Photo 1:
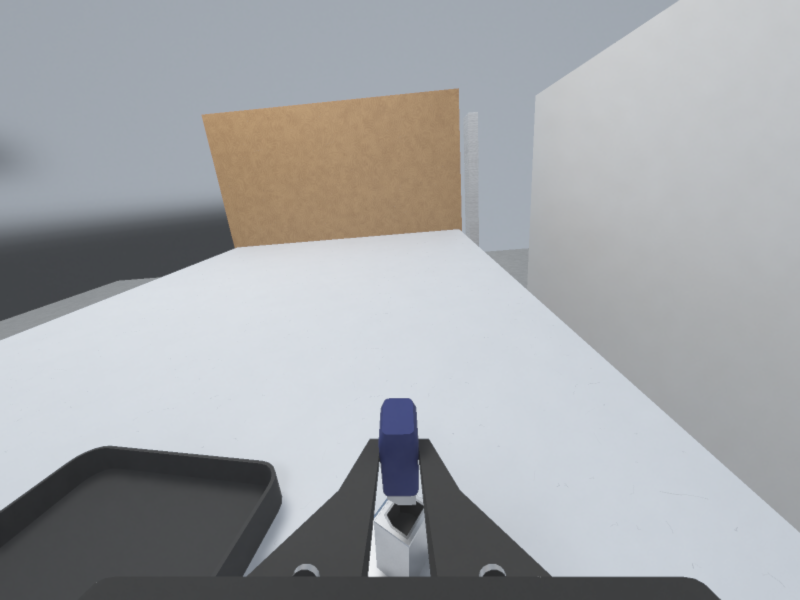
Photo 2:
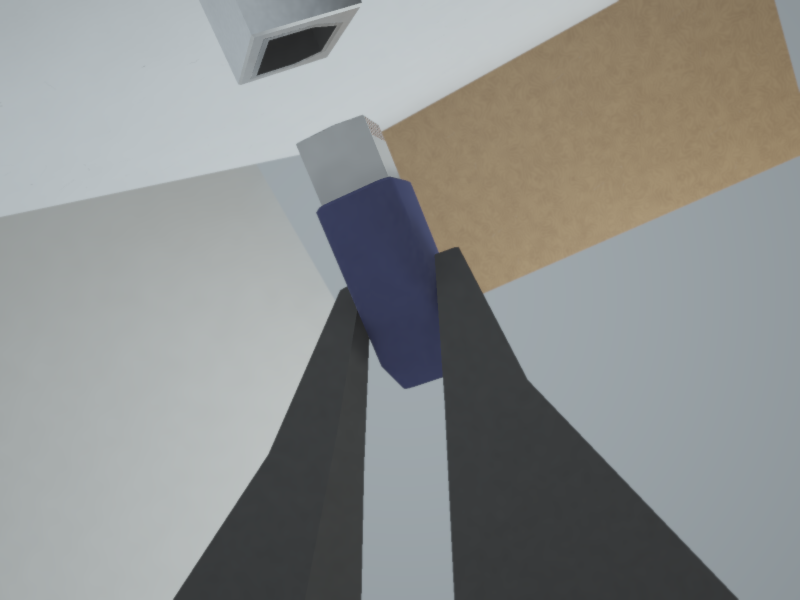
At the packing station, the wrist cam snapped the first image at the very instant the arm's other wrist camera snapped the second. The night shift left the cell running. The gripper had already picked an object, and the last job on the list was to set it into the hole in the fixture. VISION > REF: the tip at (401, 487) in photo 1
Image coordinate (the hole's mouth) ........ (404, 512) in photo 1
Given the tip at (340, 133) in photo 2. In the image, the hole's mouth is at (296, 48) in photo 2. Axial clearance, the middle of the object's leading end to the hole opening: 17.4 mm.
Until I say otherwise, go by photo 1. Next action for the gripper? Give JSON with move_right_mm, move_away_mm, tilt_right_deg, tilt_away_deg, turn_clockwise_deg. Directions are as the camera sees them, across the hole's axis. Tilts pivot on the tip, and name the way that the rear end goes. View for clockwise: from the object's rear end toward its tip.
{"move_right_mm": 1.3, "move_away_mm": -0.9, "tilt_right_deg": 1, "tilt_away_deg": 7, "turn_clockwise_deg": 34}
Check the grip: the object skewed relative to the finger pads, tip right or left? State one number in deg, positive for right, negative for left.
2
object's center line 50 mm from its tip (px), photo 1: (398, 417)
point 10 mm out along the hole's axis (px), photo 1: (404, 499)
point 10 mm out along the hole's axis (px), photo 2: (318, 100)
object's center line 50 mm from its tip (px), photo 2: (434, 359)
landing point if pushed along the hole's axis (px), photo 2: (303, 46)
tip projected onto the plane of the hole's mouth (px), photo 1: (401, 511)
